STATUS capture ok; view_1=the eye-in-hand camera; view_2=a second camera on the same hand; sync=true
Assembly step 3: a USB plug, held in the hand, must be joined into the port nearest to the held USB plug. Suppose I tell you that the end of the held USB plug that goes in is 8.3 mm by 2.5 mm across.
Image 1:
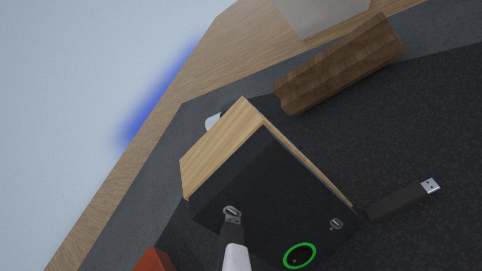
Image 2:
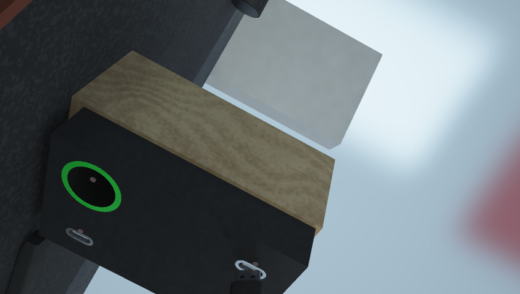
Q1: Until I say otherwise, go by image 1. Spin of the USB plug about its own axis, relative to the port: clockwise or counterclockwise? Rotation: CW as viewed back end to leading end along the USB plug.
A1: counterclockwise
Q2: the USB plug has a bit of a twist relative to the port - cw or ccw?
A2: ccw
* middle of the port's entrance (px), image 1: (232,212)
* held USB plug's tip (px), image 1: (232,217)
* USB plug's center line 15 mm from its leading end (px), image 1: (231,241)
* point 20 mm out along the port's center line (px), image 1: (242,242)
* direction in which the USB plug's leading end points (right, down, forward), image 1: [0.02, -0.47, 0.88]
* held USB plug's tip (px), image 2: (248,272)
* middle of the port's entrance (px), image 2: (250,269)
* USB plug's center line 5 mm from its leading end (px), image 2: (247,283)
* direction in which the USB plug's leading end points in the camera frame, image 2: [0.02, -0.47, 0.88]
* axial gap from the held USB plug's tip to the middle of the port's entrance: 2.1 mm
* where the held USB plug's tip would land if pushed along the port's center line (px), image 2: (249,267)
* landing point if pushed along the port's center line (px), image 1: (232,214)
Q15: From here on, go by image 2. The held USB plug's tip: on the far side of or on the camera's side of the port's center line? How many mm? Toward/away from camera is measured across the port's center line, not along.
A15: camera's side, 1.1 mm
